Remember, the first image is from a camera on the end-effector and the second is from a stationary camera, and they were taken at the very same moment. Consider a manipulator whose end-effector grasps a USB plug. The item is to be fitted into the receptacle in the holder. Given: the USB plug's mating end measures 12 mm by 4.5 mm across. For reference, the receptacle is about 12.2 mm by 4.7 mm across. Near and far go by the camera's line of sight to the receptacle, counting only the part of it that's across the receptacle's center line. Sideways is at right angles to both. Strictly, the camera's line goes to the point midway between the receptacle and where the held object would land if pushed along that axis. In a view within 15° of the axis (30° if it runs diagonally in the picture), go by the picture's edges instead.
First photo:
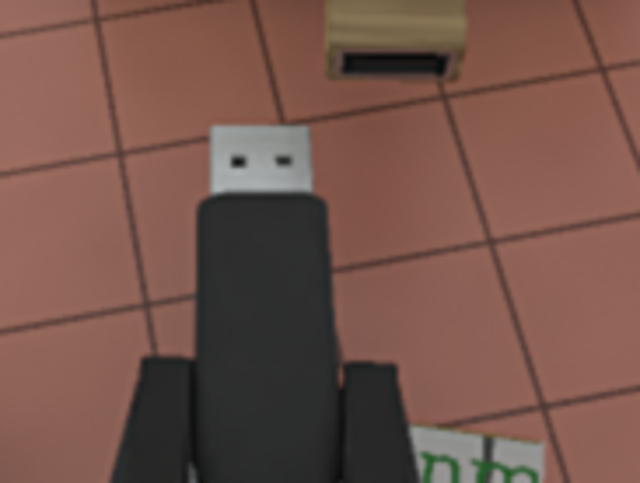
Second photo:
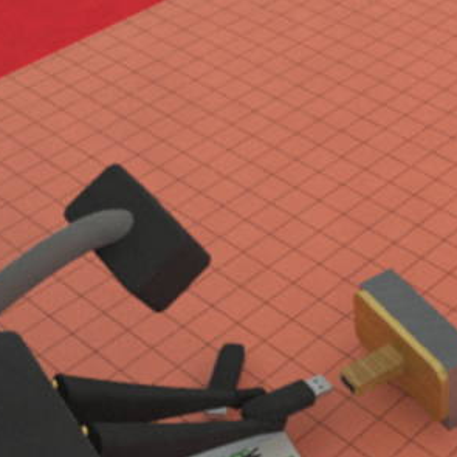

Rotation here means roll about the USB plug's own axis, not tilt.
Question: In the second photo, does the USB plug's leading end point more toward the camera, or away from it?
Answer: Away
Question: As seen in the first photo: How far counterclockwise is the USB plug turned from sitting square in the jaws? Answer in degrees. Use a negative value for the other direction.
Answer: +0.2
